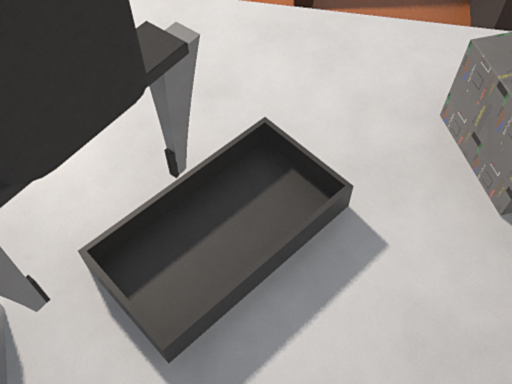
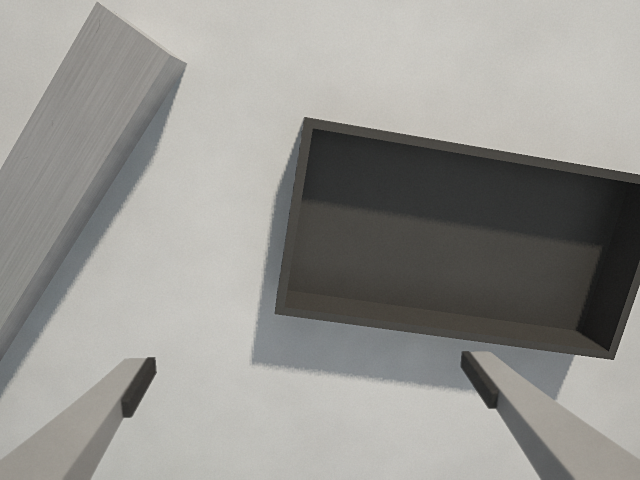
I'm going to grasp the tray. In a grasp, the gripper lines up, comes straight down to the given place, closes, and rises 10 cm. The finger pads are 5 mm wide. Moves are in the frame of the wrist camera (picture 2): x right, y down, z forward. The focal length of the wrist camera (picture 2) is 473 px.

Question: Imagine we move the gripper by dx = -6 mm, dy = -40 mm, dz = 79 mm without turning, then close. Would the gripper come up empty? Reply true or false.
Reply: true

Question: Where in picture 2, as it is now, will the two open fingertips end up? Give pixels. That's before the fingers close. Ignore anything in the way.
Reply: (207, 221) and (392, 220)

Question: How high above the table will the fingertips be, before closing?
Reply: 28 mm
